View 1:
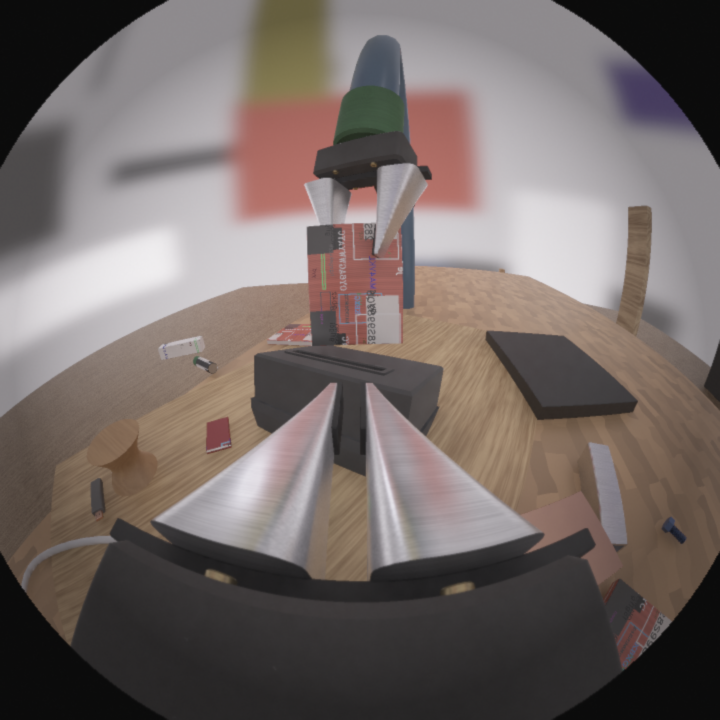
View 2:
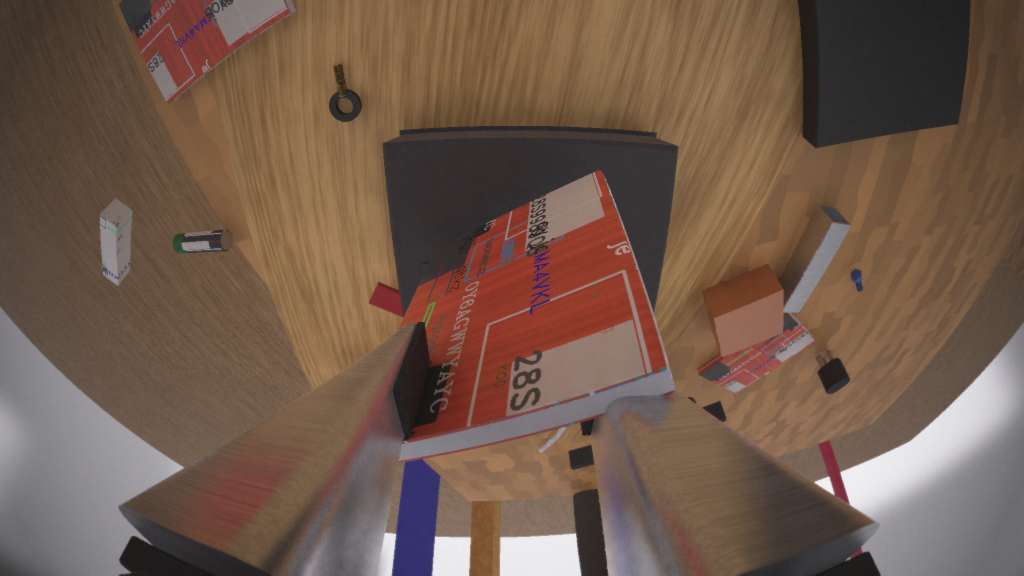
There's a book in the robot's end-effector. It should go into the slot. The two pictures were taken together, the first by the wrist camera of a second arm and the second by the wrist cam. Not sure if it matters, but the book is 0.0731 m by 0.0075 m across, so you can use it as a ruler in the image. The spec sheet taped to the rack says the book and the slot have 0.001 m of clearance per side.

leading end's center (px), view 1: [357, 343]
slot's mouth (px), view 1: [334, 359]
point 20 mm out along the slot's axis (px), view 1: [337, 330]
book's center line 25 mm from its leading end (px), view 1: [356, 312]
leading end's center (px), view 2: [517, 218]
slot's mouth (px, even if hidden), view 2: [517, 282]
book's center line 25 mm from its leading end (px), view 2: [511, 250]
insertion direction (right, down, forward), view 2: [0.00, -0.46, 0.89]
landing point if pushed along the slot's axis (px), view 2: [516, 211]
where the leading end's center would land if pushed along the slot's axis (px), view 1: [356, 354]
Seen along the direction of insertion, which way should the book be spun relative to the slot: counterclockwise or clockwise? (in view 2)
It should be spun clockwise.
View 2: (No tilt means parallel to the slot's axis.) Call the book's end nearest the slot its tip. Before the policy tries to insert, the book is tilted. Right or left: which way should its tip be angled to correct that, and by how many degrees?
Left, 5 degrees
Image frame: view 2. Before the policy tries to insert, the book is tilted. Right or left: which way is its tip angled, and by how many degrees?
Right, 5 degrees
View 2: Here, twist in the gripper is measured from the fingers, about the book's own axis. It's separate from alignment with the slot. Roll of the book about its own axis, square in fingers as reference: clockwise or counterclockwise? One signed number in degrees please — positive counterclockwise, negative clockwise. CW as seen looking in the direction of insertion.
29
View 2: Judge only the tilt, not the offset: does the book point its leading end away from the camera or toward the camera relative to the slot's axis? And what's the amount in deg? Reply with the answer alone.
7 degrees toward
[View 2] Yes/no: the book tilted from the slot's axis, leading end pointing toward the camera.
yes
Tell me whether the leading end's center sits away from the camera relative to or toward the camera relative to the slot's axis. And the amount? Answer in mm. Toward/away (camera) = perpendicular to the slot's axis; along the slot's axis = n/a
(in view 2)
31.5 mm toward
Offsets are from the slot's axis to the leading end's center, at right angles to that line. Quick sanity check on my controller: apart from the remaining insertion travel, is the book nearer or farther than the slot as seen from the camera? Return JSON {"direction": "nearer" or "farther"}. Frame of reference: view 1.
{"direction": "farther"}
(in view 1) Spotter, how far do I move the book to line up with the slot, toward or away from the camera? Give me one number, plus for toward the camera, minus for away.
+27.3 mm
